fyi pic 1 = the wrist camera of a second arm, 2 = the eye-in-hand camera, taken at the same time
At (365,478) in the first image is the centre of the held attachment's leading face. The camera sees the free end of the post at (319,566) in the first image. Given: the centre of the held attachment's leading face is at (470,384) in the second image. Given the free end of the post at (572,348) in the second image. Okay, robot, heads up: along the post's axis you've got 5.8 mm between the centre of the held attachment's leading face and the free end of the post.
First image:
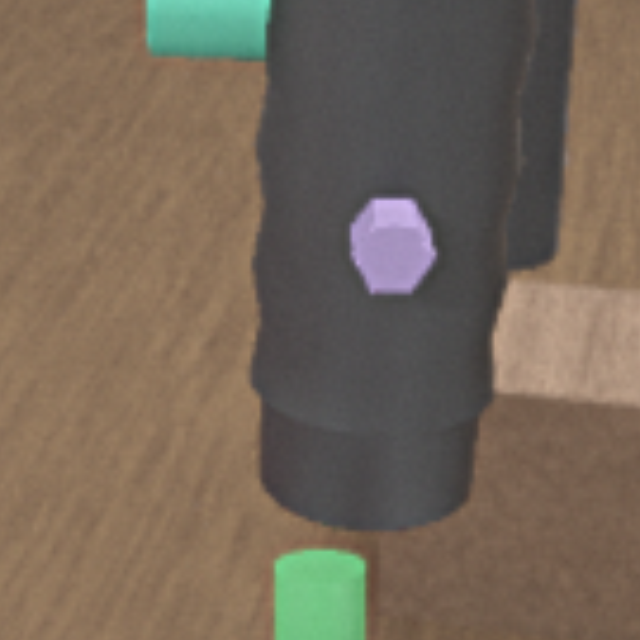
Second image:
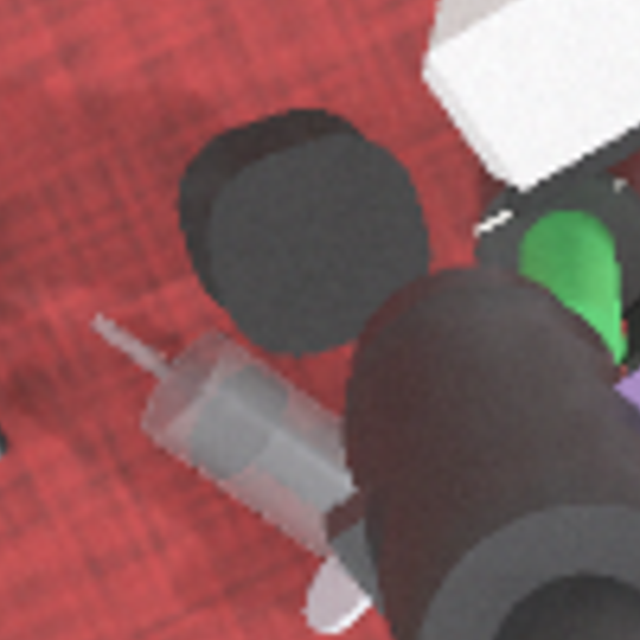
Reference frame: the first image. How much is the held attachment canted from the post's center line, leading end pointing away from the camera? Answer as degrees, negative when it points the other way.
10.7

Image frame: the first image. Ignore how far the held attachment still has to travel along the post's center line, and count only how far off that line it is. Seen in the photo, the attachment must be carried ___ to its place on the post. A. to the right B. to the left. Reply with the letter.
B

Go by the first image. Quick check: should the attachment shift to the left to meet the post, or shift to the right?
It should shift to the left.

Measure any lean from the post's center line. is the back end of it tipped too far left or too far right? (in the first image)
right

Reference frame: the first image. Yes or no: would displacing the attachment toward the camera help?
Yes
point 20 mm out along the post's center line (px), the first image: (319,343)
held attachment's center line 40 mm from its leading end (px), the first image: (397,30)
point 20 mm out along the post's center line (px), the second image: (578,463)
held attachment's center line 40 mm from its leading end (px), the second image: (544,567)
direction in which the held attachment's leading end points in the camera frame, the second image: [-0.11, -0.30, 0.95]
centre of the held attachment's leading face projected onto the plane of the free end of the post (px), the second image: (471,352)
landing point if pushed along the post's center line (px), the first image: (364,538)
